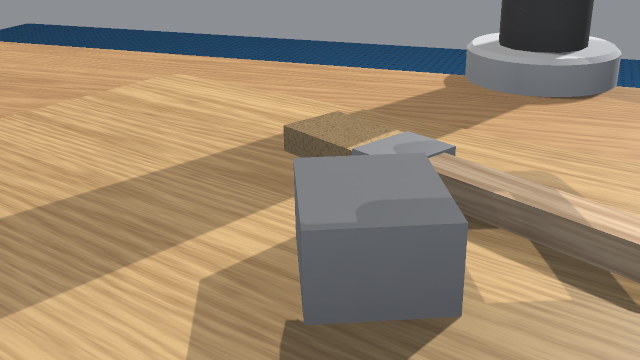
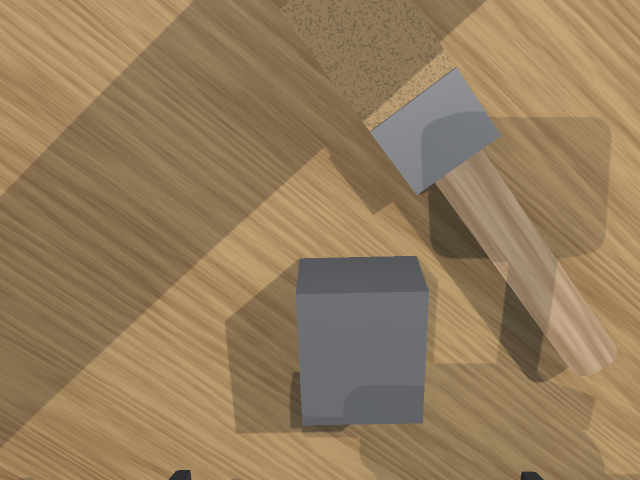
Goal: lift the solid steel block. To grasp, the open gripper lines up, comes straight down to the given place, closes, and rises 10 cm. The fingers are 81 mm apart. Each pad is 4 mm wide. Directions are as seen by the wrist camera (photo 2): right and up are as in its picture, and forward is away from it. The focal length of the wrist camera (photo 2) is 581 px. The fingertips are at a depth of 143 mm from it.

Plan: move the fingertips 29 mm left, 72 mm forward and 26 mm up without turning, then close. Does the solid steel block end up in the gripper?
No

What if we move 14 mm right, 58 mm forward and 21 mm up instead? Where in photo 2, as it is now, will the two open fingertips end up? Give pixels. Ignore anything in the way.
[267, 347] and [502, 348]
